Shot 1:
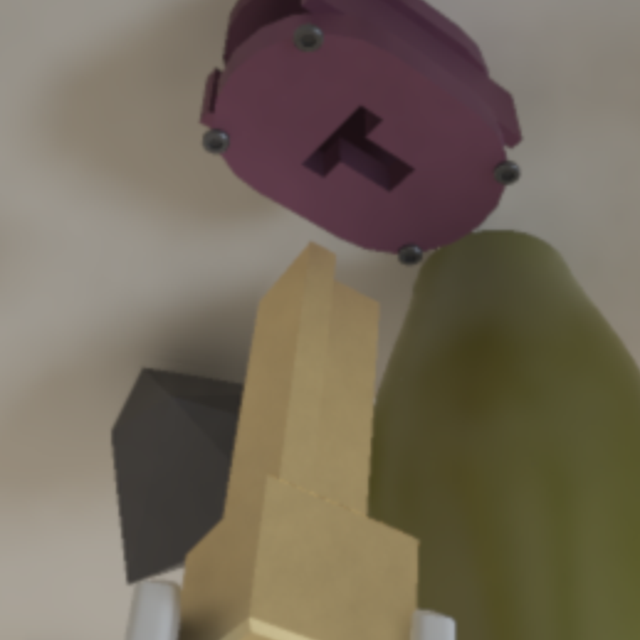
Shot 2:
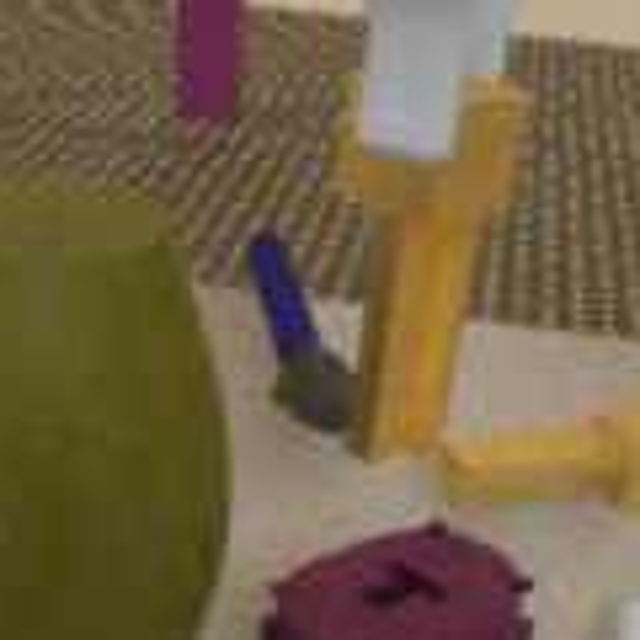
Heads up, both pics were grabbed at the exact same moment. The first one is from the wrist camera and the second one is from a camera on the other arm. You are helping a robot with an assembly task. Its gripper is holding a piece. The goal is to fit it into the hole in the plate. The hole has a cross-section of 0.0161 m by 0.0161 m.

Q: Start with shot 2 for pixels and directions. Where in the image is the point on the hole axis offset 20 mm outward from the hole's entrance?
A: [408, 504]
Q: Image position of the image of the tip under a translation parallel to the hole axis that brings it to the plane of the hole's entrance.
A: [370, 565]
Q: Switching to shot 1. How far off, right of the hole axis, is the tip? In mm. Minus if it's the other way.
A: -7
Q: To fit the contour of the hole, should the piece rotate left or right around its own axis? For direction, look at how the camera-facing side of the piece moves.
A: Right
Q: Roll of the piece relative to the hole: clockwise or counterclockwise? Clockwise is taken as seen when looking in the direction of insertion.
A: Counterclockwise
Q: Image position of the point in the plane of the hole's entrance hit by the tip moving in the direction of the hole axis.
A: [327, 188]
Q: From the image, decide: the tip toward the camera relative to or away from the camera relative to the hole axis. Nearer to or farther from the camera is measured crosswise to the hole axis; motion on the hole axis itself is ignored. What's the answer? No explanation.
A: Away
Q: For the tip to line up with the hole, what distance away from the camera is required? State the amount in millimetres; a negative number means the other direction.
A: -7
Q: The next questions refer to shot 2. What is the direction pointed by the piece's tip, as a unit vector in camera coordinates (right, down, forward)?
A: [-0.11, 0.86, 0.50]
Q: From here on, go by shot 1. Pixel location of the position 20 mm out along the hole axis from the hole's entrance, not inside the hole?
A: [370, 231]
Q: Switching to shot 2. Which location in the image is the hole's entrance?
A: [397, 589]
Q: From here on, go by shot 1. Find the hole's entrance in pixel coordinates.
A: [367, 158]
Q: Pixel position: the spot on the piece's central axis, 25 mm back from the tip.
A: [313, 411]
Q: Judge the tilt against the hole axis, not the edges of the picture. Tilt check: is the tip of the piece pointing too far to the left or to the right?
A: right
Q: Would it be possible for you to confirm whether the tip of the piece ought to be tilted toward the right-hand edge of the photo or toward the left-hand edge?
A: It ought to be tilted toward the left-hand edge.
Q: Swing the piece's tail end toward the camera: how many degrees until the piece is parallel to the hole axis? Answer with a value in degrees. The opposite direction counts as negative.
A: -1.4
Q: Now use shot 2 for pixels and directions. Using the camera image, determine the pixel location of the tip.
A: [384, 449]
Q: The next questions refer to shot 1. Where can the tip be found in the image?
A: [327, 293]
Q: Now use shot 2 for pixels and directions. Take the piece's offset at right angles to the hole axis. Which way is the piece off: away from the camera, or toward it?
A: away
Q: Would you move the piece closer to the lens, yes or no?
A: Yes
